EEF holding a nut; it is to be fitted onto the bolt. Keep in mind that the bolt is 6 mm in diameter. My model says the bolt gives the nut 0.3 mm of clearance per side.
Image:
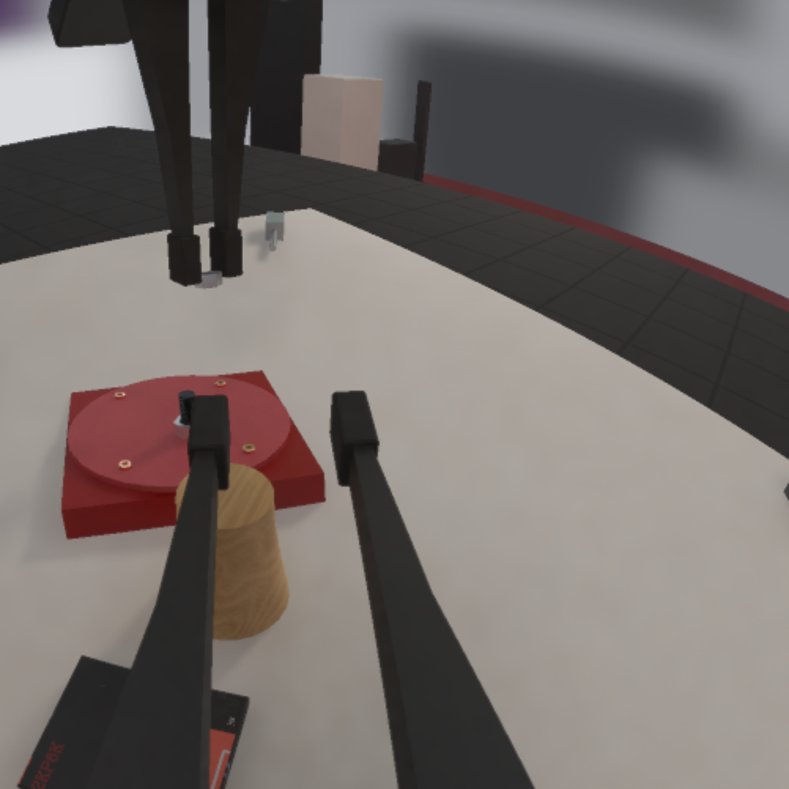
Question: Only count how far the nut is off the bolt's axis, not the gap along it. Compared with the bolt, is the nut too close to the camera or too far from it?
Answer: Too far
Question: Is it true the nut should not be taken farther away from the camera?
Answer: Yes
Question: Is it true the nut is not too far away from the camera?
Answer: No
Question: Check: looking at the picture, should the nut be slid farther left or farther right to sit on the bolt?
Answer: Farther left
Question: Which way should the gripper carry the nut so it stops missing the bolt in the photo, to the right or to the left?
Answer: It should carry it to the left.
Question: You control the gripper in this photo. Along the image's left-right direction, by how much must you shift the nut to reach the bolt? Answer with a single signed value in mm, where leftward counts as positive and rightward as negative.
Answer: +10 mm
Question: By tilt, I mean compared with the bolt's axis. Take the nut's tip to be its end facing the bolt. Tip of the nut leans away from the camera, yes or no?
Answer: No
